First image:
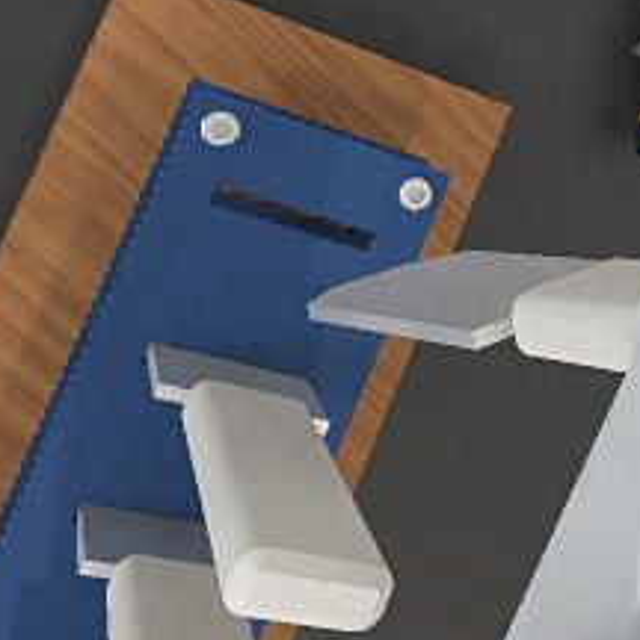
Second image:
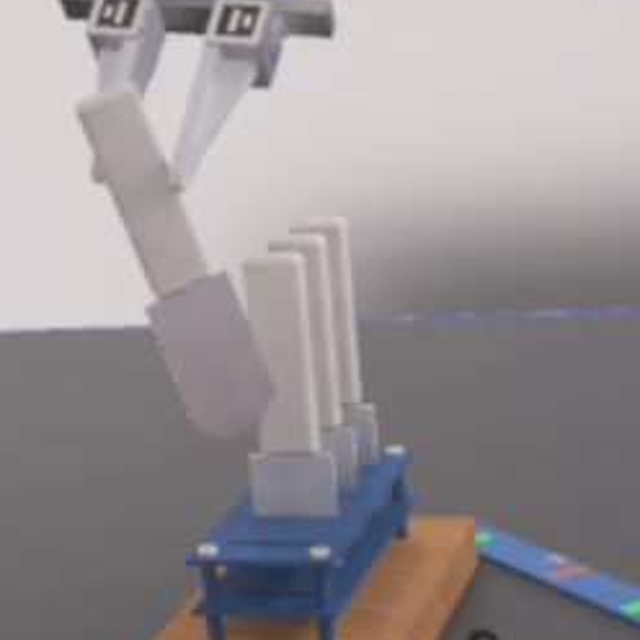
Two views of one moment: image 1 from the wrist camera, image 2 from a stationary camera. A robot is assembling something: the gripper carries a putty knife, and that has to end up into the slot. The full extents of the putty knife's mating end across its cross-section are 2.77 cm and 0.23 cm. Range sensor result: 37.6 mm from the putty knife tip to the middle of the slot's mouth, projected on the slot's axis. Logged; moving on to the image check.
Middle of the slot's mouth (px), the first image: (295, 219)
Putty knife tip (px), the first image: (369, 279)
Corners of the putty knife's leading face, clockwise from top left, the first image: (331, 288), (404, 264), (406, 271), (333, 295)
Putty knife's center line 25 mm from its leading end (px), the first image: (455, 290)
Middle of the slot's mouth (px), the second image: (272, 543)
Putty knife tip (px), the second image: (243, 429)
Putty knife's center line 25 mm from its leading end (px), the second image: (215, 361)
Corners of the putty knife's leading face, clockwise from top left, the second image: (225, 437), (261, 420), (262, 421), (226, 438)
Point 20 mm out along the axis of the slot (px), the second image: (266, 483)
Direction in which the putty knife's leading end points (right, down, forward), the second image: [0.41, 0.84, 0.35]
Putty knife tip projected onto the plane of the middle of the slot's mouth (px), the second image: (255, 542)
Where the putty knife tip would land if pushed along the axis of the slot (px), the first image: (326, 230)
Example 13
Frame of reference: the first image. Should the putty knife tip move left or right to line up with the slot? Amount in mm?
5 mm left
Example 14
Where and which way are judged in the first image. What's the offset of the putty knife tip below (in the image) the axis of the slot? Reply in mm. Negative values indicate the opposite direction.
3
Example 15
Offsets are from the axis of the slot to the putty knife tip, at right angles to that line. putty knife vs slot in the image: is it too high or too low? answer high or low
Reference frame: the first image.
low
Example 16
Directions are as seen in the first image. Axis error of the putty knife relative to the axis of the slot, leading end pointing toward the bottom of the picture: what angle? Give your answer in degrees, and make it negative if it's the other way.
8
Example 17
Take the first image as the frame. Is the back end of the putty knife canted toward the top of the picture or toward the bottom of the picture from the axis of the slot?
Up
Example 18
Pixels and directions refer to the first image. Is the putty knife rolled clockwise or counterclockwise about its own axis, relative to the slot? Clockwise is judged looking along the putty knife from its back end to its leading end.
Counterclockwise
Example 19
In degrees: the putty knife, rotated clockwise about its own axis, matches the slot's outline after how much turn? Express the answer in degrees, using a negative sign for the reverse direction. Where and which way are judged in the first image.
31
